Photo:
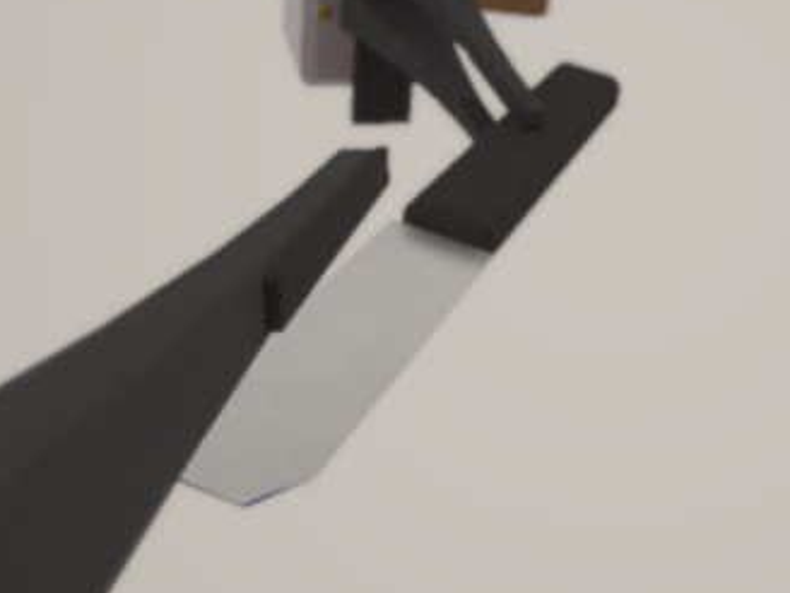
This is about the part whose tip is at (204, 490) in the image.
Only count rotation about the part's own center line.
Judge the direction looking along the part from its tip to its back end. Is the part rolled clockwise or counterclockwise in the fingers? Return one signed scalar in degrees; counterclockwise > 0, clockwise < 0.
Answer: -2.6
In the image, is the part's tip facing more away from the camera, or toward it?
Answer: toward
